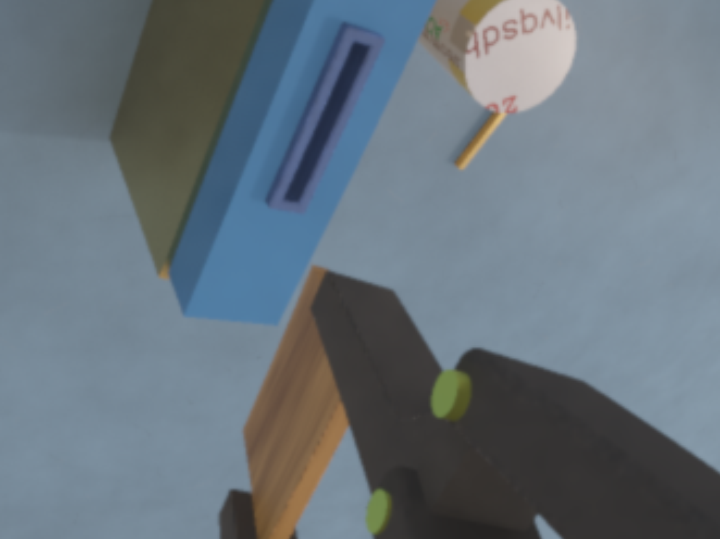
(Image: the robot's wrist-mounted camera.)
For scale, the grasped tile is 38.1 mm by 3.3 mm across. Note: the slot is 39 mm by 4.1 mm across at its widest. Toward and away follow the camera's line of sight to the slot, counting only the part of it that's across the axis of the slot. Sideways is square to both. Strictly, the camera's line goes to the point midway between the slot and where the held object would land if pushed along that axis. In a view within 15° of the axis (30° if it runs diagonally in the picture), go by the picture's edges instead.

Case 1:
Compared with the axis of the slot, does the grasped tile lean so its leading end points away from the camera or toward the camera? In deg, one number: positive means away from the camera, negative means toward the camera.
17

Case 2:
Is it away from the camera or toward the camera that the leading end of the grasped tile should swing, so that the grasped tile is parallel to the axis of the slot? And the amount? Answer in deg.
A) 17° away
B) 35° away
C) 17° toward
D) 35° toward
C

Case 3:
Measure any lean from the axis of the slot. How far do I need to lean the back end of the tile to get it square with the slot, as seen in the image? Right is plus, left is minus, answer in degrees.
3°

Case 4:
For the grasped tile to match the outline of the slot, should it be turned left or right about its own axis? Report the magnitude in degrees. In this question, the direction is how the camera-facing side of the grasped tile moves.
0°

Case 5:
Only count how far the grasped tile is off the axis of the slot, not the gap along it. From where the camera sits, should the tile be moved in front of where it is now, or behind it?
in front

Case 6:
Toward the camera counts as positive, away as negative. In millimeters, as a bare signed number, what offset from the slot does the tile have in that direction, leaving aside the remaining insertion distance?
-13

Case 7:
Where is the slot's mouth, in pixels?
(326, 126)

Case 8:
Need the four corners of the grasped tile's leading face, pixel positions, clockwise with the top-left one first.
(312, 263), (329, 268), (257, 432), (242, 429)

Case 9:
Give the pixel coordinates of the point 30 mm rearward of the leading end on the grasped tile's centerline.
(308, 453)

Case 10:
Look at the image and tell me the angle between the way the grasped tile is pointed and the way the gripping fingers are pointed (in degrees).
0°

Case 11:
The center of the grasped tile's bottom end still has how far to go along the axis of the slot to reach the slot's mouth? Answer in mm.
36 mm

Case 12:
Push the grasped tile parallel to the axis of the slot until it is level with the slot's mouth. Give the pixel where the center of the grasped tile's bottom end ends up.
(230, 240)

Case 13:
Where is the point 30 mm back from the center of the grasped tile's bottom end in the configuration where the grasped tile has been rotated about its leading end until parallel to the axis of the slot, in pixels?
(339, 478)
